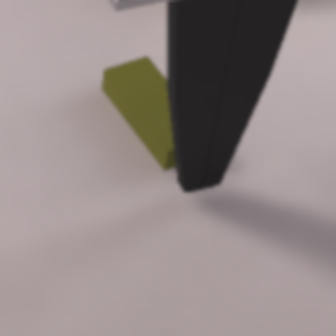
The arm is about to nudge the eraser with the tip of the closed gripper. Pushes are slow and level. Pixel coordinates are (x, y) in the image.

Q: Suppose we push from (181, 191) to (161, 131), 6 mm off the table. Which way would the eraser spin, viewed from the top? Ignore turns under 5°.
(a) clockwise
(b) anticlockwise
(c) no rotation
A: c
